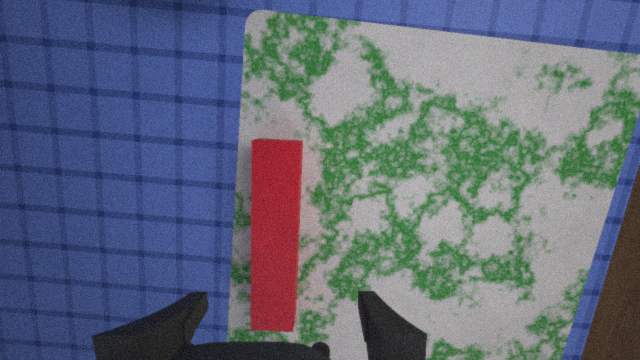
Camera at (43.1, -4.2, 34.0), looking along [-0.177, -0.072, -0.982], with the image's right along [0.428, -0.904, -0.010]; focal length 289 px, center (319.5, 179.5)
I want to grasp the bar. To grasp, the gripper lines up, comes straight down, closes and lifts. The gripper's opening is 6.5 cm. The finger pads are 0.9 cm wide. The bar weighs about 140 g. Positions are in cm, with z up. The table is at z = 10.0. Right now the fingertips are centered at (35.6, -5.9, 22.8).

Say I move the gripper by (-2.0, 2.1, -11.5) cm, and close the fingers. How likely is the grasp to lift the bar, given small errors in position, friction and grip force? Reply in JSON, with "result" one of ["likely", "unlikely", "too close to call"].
{"result": "likely"}

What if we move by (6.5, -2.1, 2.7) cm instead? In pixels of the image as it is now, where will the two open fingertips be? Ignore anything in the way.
(313, 206) and (527, 204)

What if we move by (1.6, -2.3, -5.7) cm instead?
(286, 238) and (391, 237)

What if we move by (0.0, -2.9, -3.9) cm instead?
(281, 279) and (395, 278)

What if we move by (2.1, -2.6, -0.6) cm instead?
(284, 278) and (430, 277)

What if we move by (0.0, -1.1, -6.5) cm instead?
(261, 247) and (360, 246)

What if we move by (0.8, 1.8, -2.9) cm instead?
(203, 240) and (327, 239)

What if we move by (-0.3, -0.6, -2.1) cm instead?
(232, 285) and (361, 284)

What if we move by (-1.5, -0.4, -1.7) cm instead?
(216, 308) and (347, 307)
